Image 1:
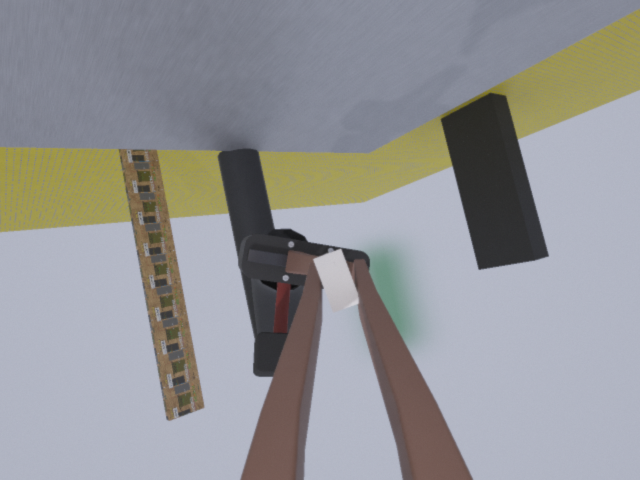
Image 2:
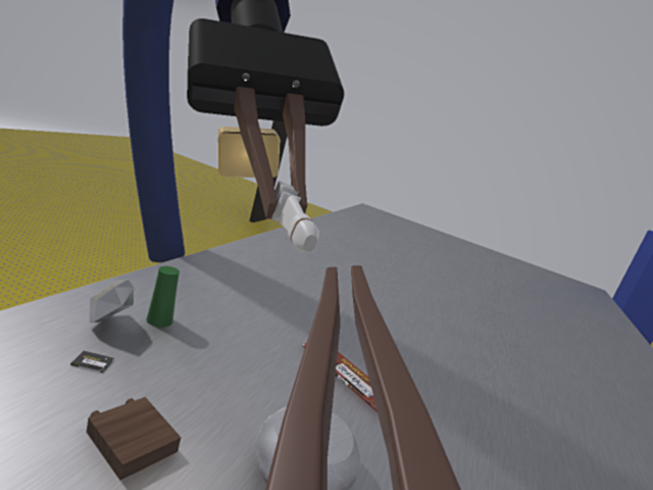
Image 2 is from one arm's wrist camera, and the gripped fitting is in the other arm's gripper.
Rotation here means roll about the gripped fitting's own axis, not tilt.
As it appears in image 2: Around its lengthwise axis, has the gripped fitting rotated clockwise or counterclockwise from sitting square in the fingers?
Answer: clockwise
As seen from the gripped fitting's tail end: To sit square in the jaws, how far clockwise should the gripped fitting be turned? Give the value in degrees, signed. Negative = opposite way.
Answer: 17
